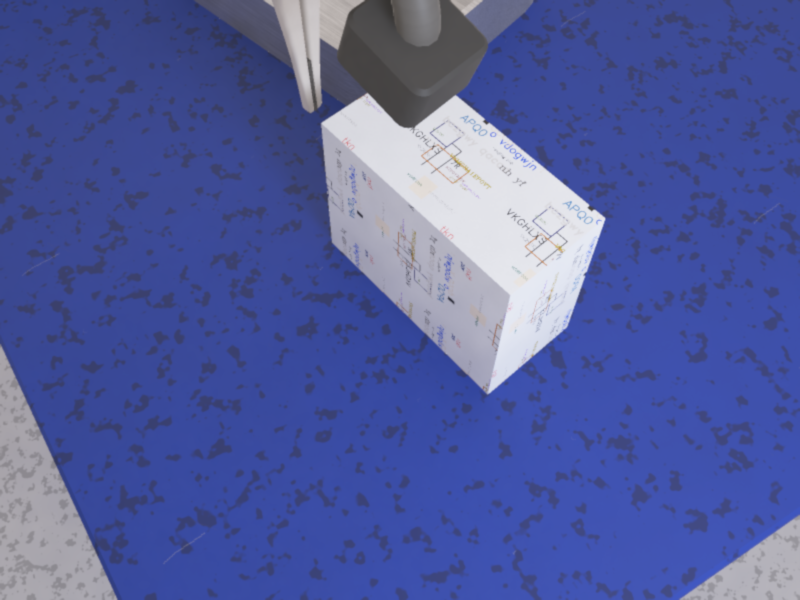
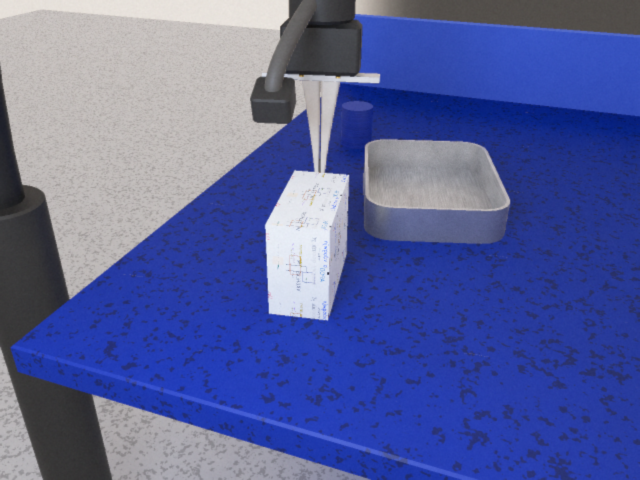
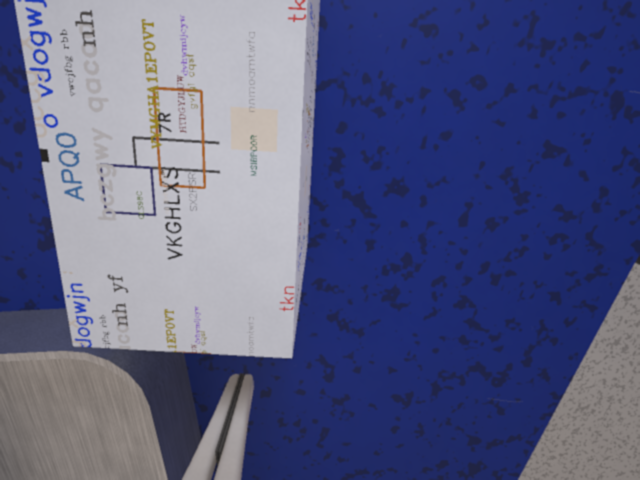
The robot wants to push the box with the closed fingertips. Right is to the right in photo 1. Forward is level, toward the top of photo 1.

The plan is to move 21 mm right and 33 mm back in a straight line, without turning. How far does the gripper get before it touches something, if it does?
About 31 mm
